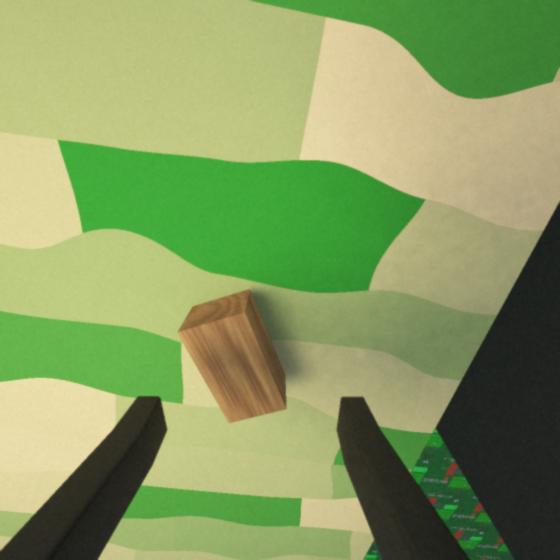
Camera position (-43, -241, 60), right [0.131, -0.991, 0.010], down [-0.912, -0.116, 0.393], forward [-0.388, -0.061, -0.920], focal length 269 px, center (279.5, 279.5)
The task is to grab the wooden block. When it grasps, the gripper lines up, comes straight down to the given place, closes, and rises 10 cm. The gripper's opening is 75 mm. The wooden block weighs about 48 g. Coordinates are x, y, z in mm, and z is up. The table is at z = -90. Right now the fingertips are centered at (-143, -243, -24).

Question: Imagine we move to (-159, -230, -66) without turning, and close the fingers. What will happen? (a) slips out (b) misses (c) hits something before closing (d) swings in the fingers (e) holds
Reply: e

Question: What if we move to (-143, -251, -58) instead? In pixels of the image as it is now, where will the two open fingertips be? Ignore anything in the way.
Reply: (203, 363) and (340, 363)

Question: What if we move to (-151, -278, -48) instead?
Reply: (249, 392) and (389, 392)

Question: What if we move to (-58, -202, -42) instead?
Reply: (59, 191) and (267, 194)

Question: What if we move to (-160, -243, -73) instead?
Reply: (195, 367) and (316, 367)
